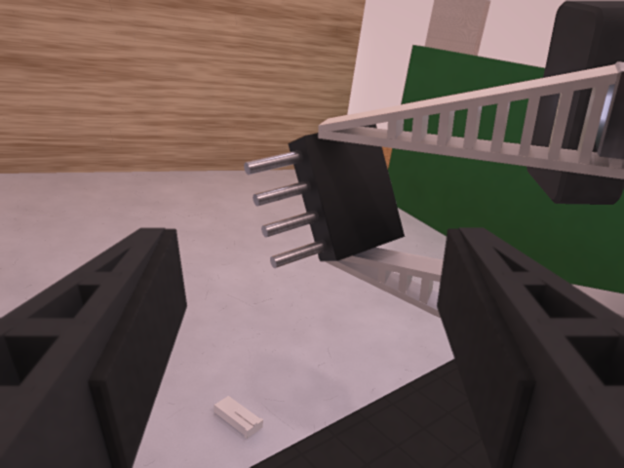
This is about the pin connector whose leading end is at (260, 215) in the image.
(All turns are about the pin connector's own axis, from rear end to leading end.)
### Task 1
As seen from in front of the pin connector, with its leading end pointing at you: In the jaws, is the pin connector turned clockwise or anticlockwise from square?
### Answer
Anticlockwise
